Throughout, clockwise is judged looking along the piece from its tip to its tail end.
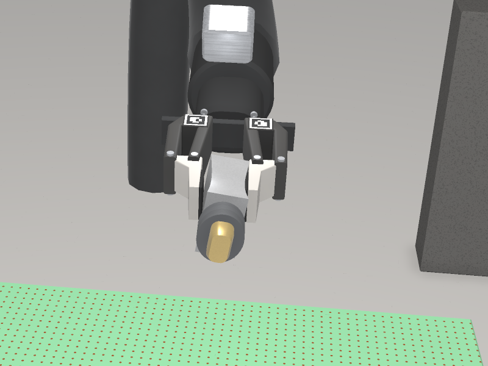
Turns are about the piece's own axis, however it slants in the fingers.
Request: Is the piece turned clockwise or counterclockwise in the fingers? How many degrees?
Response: 8 degrees clockwise
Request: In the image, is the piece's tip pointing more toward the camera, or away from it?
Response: toward
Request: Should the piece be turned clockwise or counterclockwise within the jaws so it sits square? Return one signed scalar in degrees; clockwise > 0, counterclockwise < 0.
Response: -8
